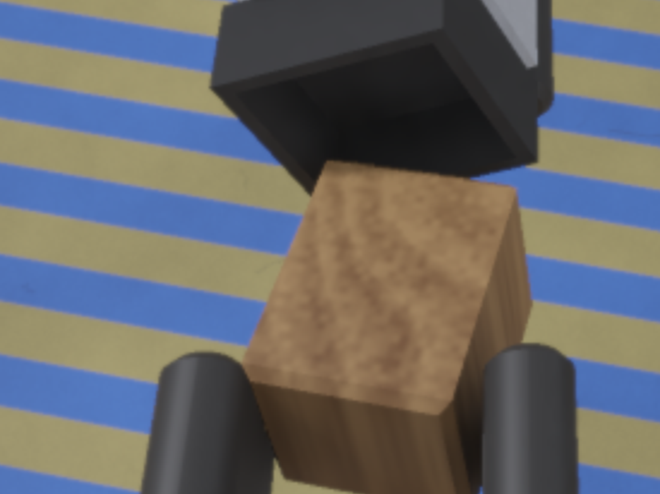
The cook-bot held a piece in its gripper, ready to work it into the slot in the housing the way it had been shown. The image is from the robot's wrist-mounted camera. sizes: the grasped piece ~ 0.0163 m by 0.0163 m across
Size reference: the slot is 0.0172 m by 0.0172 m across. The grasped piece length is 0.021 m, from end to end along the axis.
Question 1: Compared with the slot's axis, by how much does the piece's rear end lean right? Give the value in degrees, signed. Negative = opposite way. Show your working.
Leading end at [435, 225]
20 mm back along its center line: [360, 441]
If it were straight, that would be at [426, 457]
The difference has a component of 67.1 px left
At about 13.17 px/mm, that's 67.1 / 13.17 = 5.1 mm
Its rear end leans asin(5.1 / 20) = 15° that way, so its leading end points right
=> -15
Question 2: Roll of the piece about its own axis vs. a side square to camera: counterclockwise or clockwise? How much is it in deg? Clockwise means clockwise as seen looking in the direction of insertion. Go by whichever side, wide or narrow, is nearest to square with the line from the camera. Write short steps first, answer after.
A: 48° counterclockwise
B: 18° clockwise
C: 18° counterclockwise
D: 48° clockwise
Across its leading end, its midline runs from [354, 213] to [517, 238]
Square to the camera, that would run from [354, 197] to [516, 254]
So it's rolled about 18° counterclockwise
=> C
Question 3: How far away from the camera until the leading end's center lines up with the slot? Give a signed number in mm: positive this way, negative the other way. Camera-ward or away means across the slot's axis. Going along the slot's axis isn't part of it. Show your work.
Leading end at [435, 225], slot at [379, 126]
Gap along the axis ≈ 2.6 mm
Pushed straight in, it lands at [436, 199]
Its miss has a component of 70.4 px away from the camera
Scale that way ≈ 6.59 px/mm
Offset = 70.4 / 6.59 = 10.7 mm
=> -10.7
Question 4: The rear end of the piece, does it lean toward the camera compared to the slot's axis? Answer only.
Yes
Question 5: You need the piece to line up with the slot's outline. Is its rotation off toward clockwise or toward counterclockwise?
It's off toward clockwise.
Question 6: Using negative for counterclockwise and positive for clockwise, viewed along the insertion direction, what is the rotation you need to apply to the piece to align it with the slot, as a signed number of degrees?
-16°
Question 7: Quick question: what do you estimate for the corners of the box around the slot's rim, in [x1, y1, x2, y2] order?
[233, 42, 516, 201]
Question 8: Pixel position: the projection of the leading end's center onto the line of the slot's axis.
[377, 154]
